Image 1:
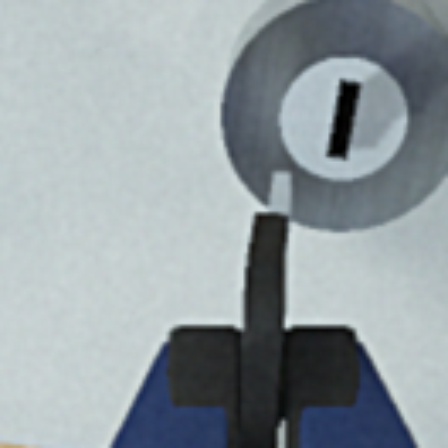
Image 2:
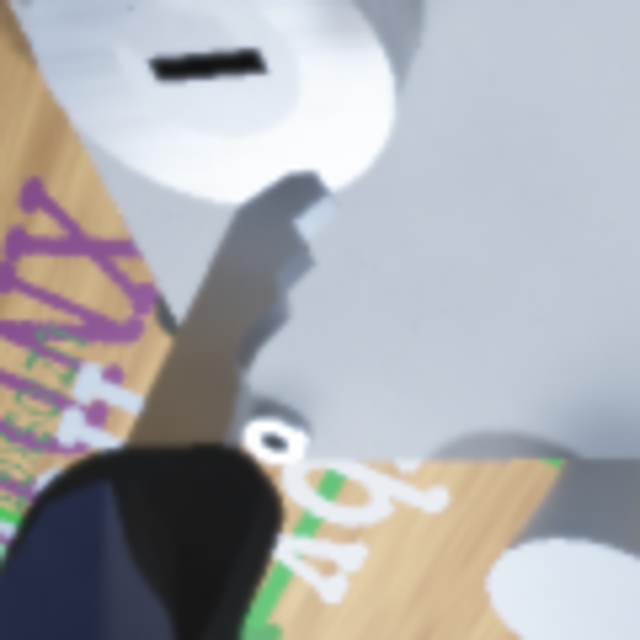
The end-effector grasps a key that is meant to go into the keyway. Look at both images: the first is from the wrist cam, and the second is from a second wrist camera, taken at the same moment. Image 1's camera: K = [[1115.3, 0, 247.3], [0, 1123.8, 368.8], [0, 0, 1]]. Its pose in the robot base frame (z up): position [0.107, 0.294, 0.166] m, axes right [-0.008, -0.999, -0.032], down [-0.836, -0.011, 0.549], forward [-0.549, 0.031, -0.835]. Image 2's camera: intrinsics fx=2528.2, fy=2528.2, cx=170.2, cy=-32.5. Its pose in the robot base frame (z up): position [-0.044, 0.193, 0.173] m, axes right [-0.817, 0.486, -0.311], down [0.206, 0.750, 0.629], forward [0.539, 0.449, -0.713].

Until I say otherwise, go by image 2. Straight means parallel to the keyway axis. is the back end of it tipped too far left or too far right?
left
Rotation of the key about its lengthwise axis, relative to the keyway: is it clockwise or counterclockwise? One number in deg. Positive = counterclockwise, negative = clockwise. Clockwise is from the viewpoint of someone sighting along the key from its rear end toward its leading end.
7
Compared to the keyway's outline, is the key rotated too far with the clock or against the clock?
against
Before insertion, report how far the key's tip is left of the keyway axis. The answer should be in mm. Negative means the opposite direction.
-10.3
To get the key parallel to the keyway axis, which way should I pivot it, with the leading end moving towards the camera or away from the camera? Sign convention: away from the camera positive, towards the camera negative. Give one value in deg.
5
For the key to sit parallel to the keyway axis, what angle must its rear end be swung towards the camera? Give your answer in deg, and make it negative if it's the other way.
5
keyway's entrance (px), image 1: (343, 120)
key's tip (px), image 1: (282, 202)
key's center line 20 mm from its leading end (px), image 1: (274, 268)
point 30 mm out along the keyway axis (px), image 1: (355, 234)
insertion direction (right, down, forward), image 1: [0.03, -0.55, 0.84]
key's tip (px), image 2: (308, 177)
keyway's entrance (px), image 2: (207, 65)
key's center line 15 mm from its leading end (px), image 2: (236, 332)
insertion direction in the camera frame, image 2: [0.31, -0.63, 0.71]
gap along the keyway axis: 6.9 mm
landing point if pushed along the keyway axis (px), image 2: (332, 116)
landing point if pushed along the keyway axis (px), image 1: (282, 178)
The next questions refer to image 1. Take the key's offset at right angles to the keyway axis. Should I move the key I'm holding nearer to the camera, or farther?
I should move it nearer.
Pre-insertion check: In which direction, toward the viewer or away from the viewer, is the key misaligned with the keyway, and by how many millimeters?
Away from the viewer, 6.9 mm
